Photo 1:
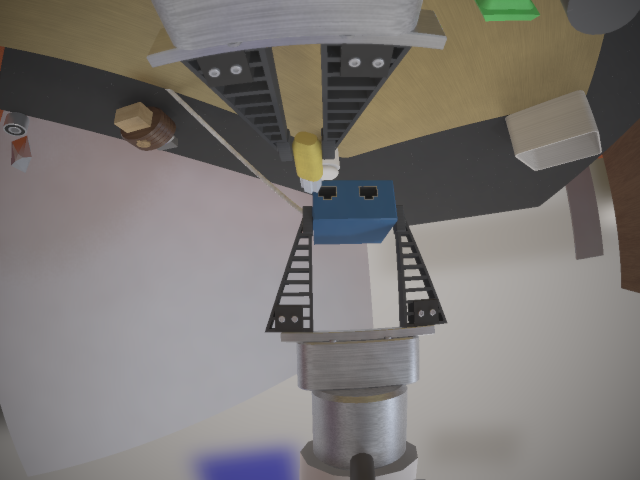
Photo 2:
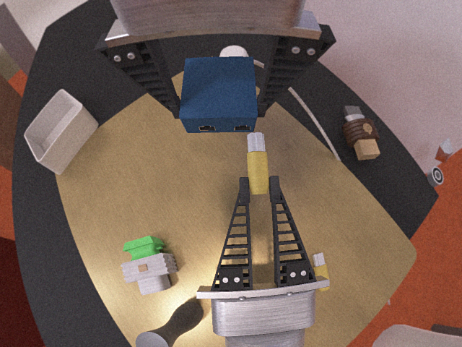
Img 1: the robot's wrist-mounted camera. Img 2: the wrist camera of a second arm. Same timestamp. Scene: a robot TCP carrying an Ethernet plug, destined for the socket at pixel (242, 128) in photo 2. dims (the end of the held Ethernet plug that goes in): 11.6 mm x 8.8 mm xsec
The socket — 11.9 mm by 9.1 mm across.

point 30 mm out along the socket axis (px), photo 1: [328, 169]
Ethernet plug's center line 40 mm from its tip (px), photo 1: [306, 146]
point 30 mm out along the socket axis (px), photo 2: [243, 165]

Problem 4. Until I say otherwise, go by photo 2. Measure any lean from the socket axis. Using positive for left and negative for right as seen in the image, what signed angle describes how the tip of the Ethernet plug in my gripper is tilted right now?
2°

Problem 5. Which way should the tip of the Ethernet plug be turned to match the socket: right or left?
Right
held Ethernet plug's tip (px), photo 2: [255, 134]
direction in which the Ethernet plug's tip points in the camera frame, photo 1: [0.04, 0.41, 0.91]

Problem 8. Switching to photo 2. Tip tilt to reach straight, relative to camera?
6° away from the camera.
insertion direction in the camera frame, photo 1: [0.00, 0.32, 0.95]

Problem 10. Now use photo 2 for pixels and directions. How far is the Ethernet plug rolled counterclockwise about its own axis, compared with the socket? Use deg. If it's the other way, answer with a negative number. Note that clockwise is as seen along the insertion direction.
-25

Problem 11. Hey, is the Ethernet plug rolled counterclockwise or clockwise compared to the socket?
clockwise
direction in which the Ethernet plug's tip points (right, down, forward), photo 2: [-0.05, -0.99, 0.13]
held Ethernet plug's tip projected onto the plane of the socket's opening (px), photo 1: [311, 188]
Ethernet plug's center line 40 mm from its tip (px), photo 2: [259, 184]
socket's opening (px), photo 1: [327, 191]
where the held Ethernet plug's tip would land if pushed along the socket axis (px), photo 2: [255, 129]
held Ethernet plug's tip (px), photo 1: [311, 186]
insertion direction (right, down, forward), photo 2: [-0.01, -0.97, 0.23]

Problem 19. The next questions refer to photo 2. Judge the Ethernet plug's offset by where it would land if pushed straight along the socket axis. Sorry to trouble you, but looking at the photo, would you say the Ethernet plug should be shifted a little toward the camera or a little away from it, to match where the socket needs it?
toward

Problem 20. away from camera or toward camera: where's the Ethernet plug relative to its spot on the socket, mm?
away from camera, 3.2 mm
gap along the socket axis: 4.0 mm

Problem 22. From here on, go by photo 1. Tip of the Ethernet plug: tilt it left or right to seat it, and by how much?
Left by 3°

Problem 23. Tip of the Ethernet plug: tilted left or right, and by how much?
Right by 3°
